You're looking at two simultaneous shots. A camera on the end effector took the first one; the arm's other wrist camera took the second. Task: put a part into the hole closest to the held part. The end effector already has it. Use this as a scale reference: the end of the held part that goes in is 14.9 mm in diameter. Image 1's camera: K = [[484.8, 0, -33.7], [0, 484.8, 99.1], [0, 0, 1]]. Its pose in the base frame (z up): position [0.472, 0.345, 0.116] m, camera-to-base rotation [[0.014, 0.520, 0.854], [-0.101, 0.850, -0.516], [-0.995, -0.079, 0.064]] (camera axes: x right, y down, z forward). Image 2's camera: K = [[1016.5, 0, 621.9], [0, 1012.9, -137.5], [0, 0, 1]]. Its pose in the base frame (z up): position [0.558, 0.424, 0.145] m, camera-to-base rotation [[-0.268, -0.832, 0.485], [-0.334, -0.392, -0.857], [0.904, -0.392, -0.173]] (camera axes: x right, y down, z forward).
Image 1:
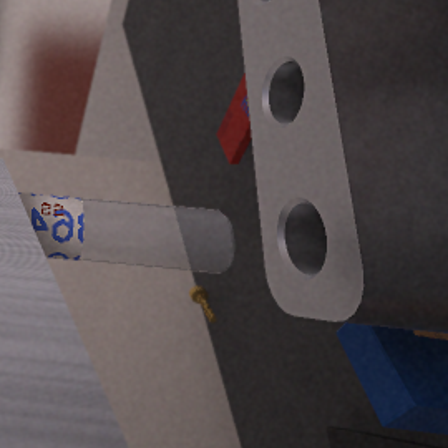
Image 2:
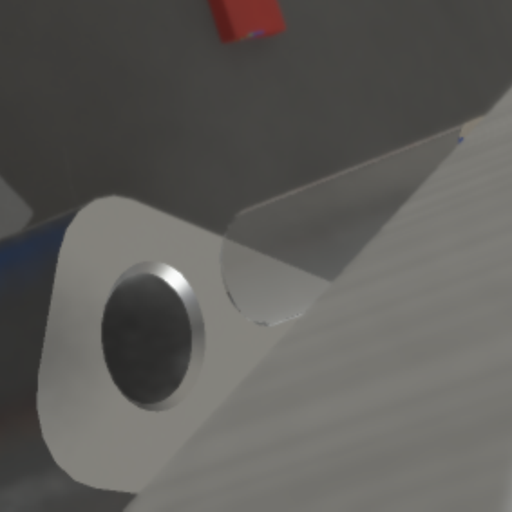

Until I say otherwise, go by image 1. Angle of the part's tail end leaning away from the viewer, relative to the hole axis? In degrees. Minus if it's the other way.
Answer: 0
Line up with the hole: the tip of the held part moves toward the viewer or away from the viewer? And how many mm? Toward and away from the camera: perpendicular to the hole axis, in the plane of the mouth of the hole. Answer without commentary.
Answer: Toward, 2.3 mm
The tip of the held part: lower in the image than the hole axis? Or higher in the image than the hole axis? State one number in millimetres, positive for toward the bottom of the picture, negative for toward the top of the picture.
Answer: 2.5
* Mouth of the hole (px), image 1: (299, 237)
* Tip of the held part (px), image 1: (220, 241)
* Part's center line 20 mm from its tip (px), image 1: (136, 233)
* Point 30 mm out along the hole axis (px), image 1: (169, 225)
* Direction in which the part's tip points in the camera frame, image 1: [1.00, 0.08, -0.06]
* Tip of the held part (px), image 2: (255, 267)
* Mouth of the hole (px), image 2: (156, 333)
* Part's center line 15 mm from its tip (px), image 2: (355, 230)
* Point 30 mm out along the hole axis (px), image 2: (351, 260)
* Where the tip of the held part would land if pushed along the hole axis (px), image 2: (145, 309)
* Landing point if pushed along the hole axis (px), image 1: (294, 248)
